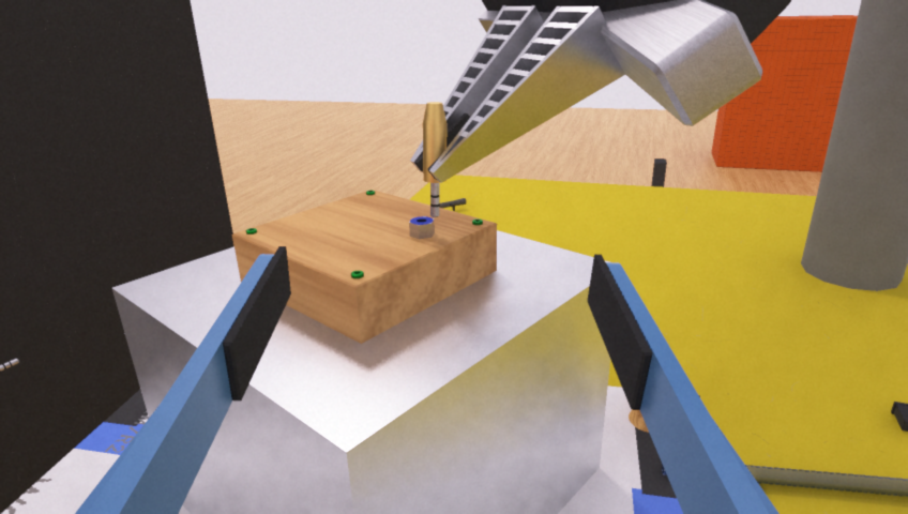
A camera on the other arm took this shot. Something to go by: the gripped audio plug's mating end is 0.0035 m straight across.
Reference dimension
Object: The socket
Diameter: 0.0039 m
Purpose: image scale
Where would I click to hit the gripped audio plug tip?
(435, 216)
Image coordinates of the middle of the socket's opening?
(421, 220)
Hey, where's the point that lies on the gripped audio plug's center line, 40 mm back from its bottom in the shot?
(434, 107)
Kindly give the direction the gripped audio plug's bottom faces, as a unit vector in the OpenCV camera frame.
[0.00, 0.93, 0.37]
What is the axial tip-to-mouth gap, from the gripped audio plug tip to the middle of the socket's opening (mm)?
2 mm
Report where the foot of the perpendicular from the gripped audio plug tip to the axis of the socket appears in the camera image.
(421, 216)
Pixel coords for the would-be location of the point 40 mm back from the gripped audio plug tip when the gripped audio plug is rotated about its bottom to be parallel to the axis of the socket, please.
(431, 108)
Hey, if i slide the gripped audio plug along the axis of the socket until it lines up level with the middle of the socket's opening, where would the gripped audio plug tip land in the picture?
(435, 220)
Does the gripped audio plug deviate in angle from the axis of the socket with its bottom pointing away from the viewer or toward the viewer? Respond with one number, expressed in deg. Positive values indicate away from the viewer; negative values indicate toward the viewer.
-2
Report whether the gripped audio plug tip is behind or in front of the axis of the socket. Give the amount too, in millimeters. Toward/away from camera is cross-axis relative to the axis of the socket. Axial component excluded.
in front, 1 mm
